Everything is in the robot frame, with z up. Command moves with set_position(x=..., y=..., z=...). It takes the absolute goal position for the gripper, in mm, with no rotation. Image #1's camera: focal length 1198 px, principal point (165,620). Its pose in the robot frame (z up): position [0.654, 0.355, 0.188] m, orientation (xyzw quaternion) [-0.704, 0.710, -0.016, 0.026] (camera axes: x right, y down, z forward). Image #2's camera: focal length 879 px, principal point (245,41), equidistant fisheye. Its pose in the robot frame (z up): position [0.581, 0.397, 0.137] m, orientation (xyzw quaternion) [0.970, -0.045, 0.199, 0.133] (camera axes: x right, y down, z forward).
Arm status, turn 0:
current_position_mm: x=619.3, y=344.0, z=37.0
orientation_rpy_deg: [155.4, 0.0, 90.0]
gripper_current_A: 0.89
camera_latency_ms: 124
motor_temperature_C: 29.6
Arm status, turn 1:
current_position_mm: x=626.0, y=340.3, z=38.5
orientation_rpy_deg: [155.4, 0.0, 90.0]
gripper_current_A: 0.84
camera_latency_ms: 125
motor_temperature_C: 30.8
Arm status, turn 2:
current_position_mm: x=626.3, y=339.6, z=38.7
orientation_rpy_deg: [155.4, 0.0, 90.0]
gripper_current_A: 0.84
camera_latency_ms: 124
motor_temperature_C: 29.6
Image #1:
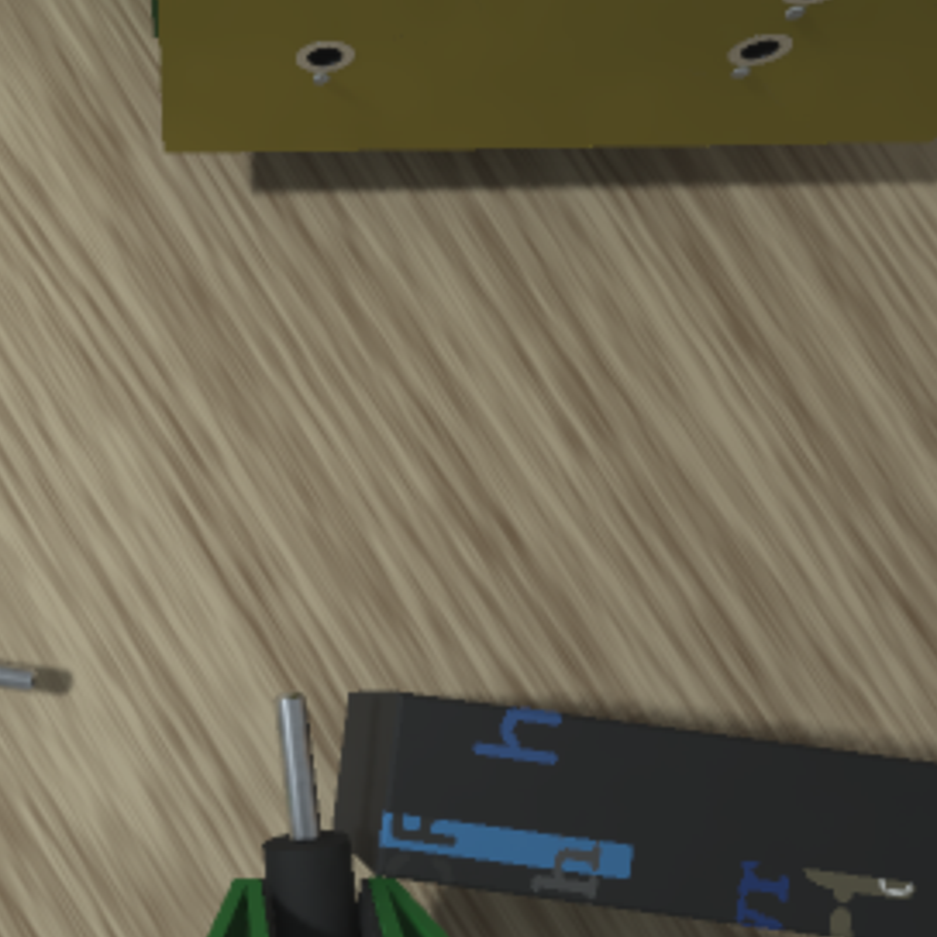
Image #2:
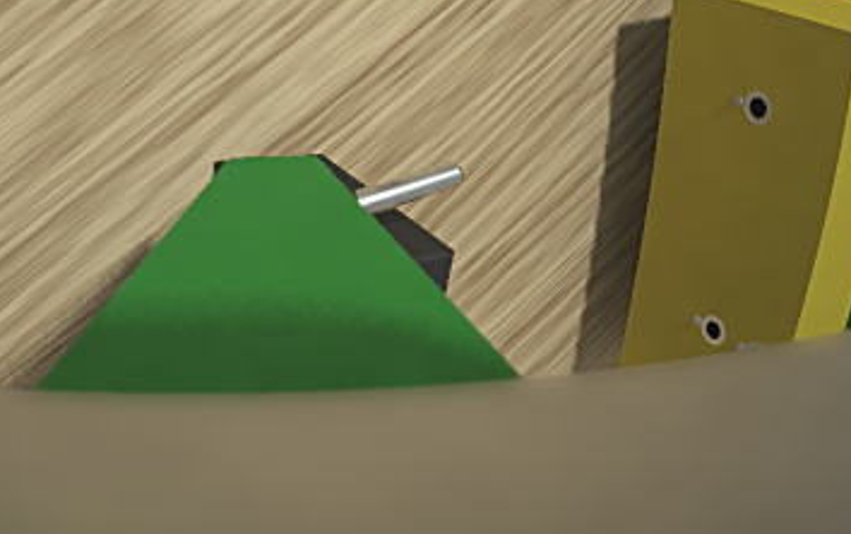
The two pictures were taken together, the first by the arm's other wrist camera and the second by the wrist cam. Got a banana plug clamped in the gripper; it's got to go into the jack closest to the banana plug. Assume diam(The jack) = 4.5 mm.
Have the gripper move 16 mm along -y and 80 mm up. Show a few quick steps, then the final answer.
Now at x=626.3, y=339.6, z=38.7
Move by x=0.0, y=-16.0, z=80.0
x: 626.3 + 0.0 = 626.3
y: 339.6 - 16.0 = 323.6
z: 38.7 + 80.0 = 118.7
Answer: set_position(x=626.3, y=323.6, z=118.7)
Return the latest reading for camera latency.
124 ms
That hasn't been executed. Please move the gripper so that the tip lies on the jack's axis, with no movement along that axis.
set_position(x=626.3, y=333.9, z=38.5)
